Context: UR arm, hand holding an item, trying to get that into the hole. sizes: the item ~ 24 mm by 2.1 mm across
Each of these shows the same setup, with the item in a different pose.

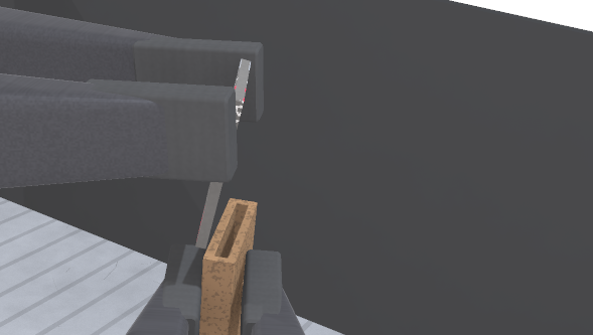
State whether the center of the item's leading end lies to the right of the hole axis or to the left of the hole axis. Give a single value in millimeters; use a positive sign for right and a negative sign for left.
-5.5

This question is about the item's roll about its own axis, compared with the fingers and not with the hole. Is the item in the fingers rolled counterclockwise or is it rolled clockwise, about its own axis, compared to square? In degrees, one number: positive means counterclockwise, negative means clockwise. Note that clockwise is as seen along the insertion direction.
7

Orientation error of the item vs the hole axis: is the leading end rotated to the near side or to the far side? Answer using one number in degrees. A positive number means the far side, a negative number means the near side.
2

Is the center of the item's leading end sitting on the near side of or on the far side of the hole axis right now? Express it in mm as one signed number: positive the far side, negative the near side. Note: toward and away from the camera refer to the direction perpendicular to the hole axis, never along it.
-1.7

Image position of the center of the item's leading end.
(206, 219)

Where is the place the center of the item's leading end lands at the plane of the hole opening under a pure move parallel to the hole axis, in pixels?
(205, 230)

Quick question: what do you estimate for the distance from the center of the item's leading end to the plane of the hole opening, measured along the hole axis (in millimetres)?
2.7 mm

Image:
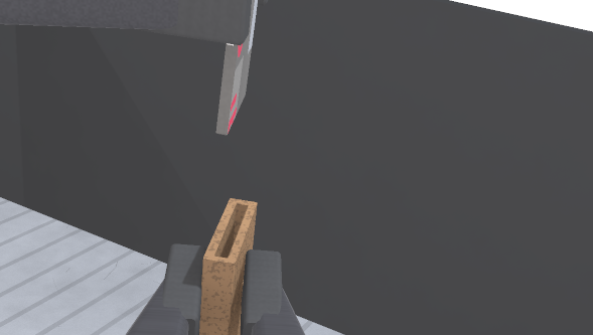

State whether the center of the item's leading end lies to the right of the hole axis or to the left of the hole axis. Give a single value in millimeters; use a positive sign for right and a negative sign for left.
-2.1

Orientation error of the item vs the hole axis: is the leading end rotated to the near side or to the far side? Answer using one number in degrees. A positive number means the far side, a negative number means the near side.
0

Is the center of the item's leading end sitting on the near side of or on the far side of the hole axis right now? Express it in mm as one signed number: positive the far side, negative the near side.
0.2

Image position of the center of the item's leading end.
(231, 113)

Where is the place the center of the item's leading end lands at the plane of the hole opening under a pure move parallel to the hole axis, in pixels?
(222, 227)

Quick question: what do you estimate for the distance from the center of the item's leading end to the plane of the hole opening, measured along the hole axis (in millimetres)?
26.1 mm

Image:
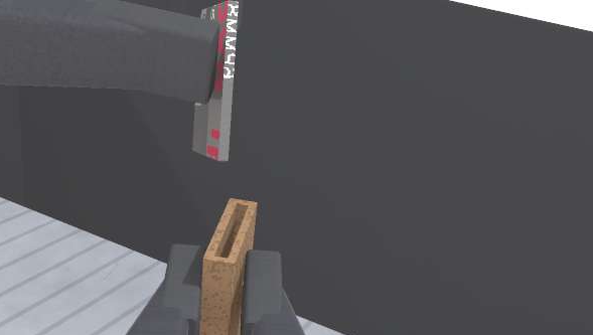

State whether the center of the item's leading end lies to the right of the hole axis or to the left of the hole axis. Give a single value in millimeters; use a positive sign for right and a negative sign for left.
-6.2

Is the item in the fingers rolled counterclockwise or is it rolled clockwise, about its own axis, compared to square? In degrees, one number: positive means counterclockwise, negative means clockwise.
28

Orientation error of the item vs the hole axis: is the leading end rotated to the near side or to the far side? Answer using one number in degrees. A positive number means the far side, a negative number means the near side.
-19

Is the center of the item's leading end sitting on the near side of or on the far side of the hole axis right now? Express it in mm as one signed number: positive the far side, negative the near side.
11.2

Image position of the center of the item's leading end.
(209, 155)

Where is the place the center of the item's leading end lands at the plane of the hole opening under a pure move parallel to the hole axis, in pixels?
(206, 202)

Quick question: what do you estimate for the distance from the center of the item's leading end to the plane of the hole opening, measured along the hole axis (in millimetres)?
11.6 mm
